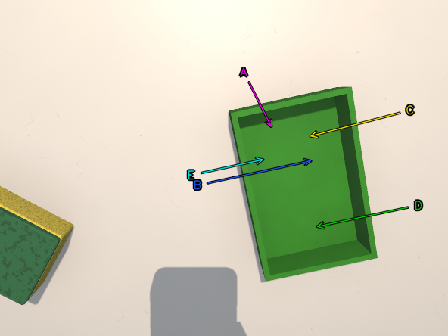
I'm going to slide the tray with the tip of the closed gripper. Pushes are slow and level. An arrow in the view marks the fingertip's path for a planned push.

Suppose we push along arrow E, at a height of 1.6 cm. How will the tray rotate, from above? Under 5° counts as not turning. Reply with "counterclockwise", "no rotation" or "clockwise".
clockwise

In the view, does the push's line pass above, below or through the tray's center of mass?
Above it

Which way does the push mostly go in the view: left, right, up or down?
right
